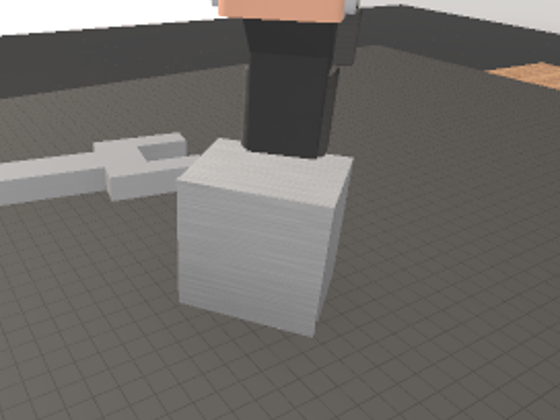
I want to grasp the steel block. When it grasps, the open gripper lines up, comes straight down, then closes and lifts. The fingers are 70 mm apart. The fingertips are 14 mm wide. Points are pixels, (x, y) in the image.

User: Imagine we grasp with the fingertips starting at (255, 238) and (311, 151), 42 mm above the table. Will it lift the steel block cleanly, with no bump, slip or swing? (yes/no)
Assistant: yes
